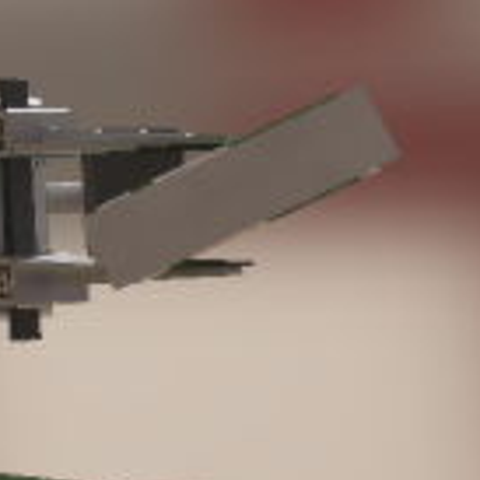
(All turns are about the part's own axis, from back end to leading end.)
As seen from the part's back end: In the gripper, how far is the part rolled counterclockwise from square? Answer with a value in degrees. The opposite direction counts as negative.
-23
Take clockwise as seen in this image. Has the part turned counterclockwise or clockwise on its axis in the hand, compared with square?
Counterclockwise
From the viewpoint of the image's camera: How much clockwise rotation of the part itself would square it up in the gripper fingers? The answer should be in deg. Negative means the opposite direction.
23
